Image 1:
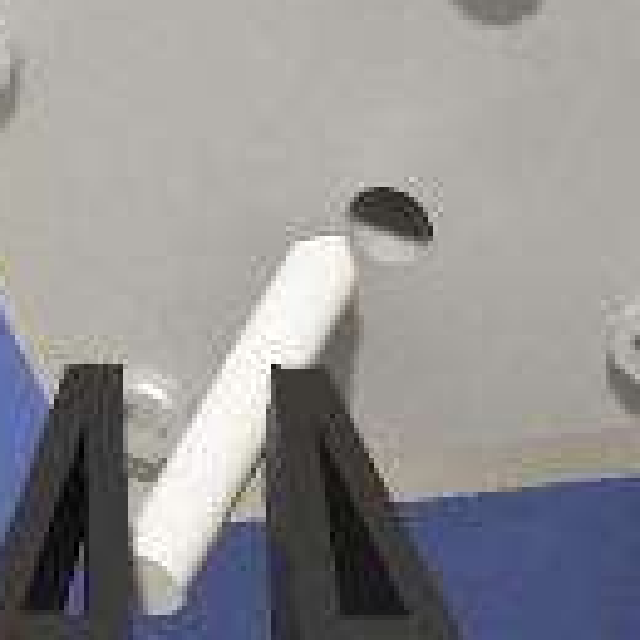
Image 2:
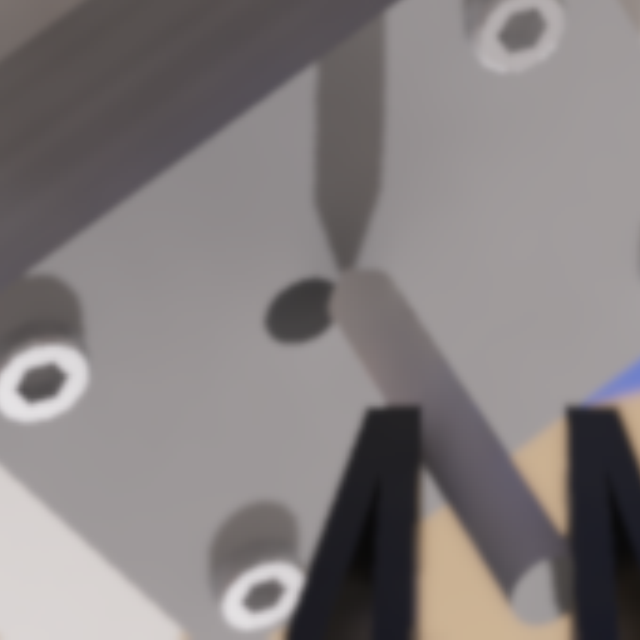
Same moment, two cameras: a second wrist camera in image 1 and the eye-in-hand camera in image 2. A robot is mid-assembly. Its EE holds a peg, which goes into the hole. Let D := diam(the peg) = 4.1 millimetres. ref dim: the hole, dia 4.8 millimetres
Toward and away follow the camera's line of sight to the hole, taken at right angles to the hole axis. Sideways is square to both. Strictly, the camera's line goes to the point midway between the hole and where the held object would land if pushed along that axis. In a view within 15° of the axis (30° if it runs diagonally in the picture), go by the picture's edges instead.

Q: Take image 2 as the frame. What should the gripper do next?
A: Swing the peg's tail end 2° left and 5° away from the camera, pivoting on its tip. Move the peg 3 mm left and 1 mm away from the camera. Then guide it straight in.
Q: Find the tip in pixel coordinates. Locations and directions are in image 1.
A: [338, 242]
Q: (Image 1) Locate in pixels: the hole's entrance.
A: [389, 225]
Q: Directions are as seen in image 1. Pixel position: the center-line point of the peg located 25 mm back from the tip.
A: [162, 554]
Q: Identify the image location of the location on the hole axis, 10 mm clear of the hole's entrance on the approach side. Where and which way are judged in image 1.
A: [326, 330]
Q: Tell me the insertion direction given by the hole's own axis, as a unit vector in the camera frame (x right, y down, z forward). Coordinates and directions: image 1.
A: [0.40, -0.58, 0.71]
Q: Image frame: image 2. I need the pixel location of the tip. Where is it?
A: [347, 275]
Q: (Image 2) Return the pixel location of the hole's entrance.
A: [303, 311]
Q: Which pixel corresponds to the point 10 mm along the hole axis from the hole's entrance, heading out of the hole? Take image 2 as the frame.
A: [366, 429]
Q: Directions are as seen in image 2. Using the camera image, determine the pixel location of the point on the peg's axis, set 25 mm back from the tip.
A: [530, 561]
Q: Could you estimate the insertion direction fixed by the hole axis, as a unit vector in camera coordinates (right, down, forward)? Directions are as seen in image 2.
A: [-0.39, -0.44, 0.81]
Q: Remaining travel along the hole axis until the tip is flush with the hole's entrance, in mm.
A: 0 mm
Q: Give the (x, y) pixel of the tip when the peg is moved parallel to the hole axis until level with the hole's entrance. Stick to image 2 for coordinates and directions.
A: [346, 273]
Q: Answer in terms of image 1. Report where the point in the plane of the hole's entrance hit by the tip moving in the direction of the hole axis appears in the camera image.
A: [339, 240]
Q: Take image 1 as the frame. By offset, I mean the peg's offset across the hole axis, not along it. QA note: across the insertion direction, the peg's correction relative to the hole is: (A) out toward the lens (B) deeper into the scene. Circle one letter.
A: A
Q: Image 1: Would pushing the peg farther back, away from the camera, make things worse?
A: Yes
